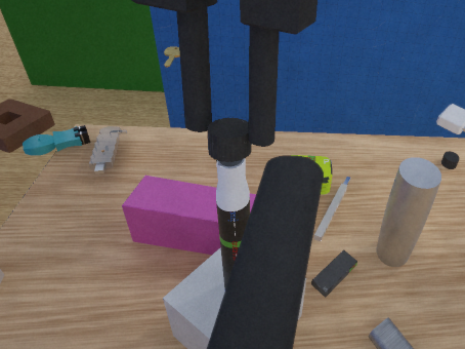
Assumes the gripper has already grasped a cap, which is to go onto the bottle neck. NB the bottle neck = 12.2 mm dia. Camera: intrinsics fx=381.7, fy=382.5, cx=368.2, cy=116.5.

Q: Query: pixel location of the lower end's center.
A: (230, 150)
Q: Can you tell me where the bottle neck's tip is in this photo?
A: (230, 158)
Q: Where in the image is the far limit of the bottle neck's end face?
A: (230, 149)
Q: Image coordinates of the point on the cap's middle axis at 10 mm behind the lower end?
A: (230, 131)
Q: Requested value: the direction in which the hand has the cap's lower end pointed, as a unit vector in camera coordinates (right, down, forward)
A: [-0.15, 0.88, 0.44]
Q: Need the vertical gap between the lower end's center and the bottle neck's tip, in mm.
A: 5.1 mm
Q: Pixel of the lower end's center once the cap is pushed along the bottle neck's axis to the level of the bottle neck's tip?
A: (230, 159)
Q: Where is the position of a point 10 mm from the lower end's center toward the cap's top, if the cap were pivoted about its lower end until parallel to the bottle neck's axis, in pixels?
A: (229, 133)
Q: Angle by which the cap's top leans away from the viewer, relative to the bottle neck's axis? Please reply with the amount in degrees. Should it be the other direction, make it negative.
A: 10
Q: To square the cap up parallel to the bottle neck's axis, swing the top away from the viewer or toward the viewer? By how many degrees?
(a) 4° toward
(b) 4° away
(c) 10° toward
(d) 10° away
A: c
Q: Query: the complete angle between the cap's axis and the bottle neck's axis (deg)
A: 10°
